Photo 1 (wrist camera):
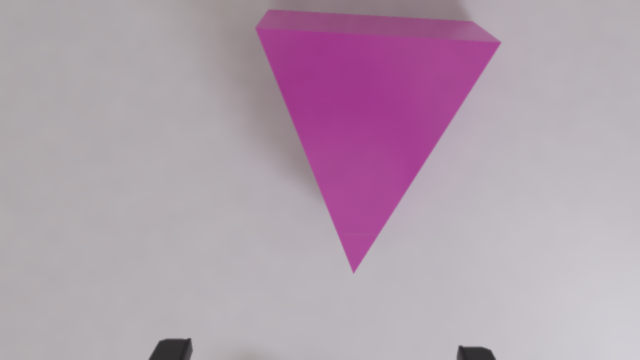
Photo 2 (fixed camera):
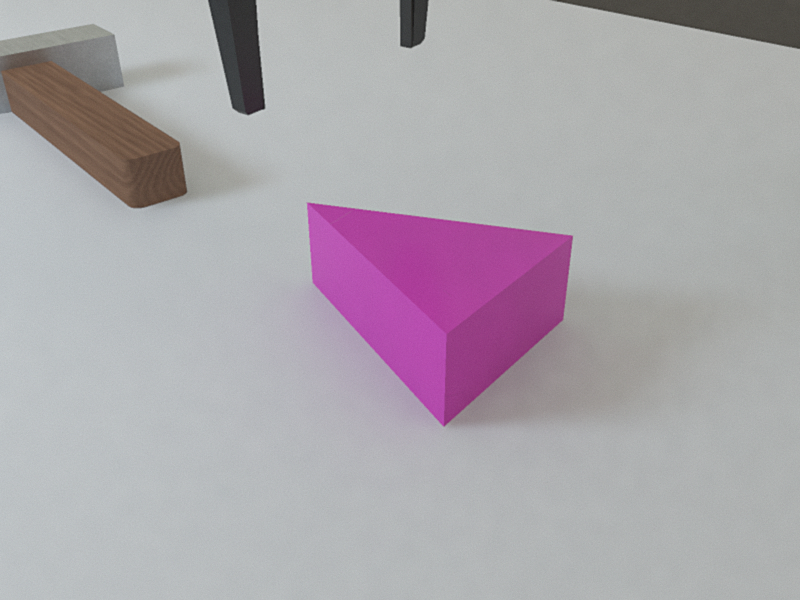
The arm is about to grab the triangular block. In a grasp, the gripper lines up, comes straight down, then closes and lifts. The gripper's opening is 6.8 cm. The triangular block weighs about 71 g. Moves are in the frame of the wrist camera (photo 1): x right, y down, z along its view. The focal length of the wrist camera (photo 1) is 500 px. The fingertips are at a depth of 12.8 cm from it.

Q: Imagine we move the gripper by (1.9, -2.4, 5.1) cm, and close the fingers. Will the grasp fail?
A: No

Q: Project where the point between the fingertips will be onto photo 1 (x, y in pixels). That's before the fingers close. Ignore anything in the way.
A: (374, 233)

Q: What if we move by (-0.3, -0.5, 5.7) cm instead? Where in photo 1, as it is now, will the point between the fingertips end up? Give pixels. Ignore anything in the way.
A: (313, 281)
